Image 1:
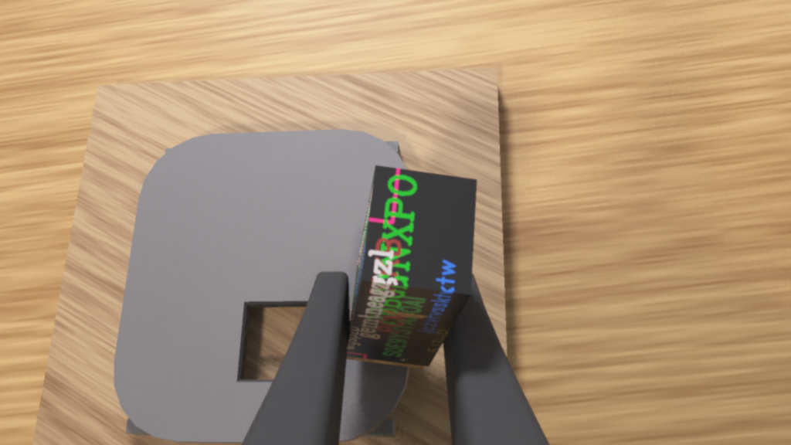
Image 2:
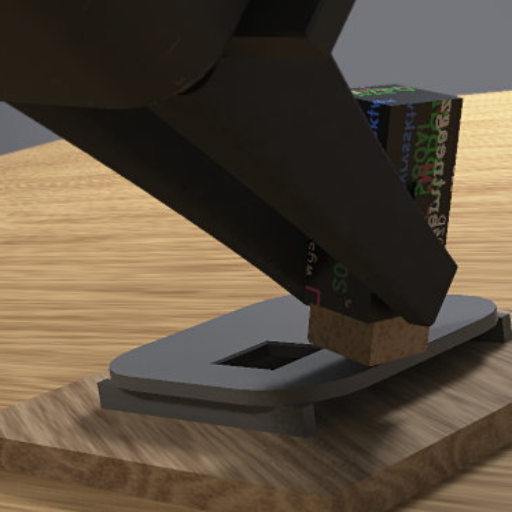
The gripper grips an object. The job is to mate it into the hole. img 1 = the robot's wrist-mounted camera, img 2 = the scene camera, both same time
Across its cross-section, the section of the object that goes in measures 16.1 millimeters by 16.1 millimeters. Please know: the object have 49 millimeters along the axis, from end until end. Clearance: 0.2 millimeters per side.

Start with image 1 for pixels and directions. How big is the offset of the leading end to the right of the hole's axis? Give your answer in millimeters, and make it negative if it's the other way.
+23.5

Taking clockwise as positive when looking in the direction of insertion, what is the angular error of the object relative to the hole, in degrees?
4°

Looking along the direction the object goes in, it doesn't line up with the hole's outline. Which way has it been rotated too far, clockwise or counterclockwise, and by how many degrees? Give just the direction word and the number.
clockwise 4

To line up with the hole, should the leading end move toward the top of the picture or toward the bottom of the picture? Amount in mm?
down, 1.7 mm

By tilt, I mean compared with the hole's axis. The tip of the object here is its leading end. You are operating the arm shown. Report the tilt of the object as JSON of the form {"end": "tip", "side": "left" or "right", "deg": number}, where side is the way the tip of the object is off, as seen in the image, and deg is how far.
{"end": "tip", "side": "left", "deg": 13}

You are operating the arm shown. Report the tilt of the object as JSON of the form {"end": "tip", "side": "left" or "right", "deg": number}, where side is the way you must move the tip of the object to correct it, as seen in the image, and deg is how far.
{"end": "tip", "side": "right", "deg": 13}

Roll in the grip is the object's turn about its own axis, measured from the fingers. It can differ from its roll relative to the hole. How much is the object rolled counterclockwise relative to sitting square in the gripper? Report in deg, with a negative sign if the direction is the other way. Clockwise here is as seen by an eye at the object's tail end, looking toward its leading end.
-5

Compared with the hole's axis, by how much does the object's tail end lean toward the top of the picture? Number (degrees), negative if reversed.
+5
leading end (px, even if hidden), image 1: (387, 327)
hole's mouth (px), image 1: (280, 340)
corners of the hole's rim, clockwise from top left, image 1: (246, 304), (319, 303), (315, 379), (239, 379)
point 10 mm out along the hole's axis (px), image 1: (268, 330)
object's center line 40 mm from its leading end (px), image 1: (413, 251)
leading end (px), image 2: (366, 347)
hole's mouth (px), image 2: (270, 354)
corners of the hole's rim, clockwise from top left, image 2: (213, 363), (266, 341), (326, 346), (273, 369)
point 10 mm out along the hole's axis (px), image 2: (263, 307)
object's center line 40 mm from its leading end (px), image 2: (388, 143)
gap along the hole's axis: 2.5 mm
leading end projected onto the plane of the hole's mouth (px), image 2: (368, 360)
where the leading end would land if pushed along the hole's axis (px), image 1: (388, 330)
